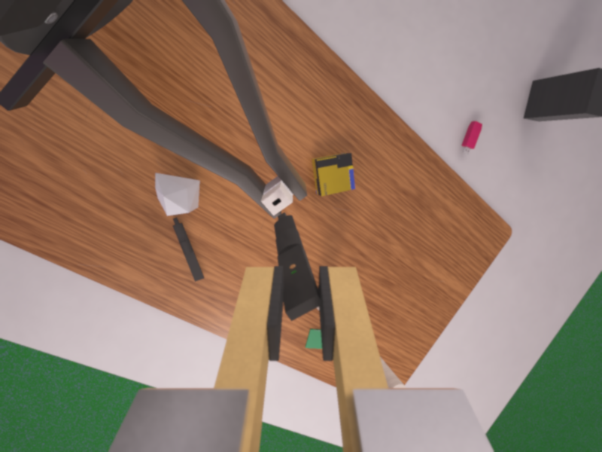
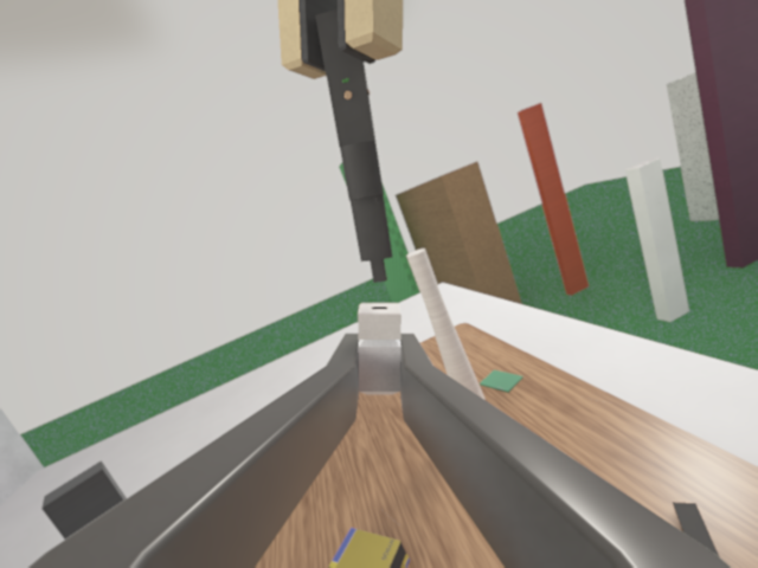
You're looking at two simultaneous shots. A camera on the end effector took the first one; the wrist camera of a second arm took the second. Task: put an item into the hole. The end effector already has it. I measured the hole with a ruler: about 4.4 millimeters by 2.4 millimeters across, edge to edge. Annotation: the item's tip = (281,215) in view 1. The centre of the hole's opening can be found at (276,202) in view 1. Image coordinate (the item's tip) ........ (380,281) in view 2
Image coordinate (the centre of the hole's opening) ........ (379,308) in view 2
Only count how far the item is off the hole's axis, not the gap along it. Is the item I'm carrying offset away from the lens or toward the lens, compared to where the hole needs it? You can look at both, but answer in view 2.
It's offset away from the lens.

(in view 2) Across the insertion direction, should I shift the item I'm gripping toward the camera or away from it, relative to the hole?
I should shift it toward the camera.

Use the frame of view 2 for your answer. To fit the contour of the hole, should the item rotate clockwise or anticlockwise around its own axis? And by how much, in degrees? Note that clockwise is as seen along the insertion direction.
Unclear from this view: probably between 13.0 degrees clockwise and 16.0 degrees anticlockwise. A closer look or another angle would help.

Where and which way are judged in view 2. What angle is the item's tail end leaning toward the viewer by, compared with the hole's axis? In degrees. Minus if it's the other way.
-1.3

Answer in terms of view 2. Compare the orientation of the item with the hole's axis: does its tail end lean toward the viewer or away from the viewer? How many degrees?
Away, 1.3 degrees

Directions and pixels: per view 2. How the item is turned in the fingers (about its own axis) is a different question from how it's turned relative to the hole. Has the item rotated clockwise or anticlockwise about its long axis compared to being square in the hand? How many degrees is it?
Unclear from this view: somewhere between 24.0 degrees anticlockwise and 53.0 degrees anticlockwise. I'd look again from closer, or from another side.

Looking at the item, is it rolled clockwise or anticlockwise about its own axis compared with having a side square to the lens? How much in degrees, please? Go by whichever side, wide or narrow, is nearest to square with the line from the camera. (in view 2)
Unclear from this view: probably between 35.0 degrees clockwise and 4.0 degrees anticlockwise. A closer look or another angle would help.

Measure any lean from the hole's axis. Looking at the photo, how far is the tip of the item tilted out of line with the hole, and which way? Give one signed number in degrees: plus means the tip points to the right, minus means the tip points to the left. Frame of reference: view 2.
9.2°

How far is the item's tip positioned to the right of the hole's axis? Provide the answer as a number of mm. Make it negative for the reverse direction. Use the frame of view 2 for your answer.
0
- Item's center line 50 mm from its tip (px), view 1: (296,276)
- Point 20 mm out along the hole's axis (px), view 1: (273,222)
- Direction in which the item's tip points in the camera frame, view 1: [-0.14, -0.38, 0.91]
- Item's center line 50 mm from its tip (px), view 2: (347,82)
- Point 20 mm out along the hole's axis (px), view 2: (379,231)
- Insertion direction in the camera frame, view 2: [0.00, 0.97, 0.24]
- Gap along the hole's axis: 6 mm
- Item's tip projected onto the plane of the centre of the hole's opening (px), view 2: (380,303)
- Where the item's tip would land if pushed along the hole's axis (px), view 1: (282,209)
